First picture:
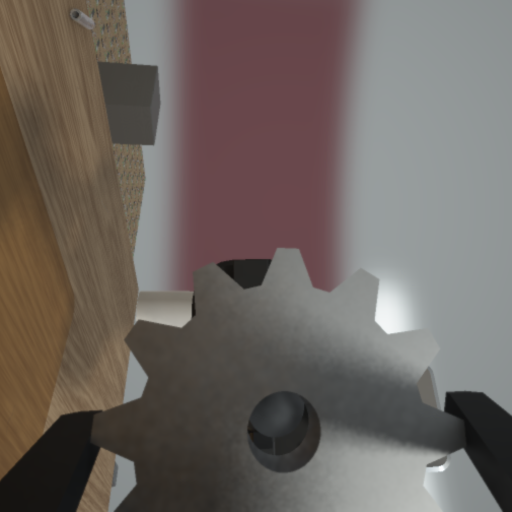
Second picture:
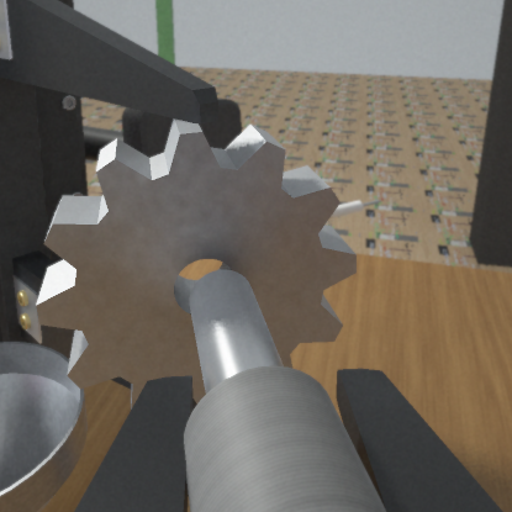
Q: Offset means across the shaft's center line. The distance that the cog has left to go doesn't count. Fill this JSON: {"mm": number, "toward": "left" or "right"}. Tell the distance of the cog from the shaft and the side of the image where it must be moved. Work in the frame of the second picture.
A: {"mm": 2.1, "toward": "right"}
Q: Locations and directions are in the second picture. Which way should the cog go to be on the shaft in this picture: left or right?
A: right
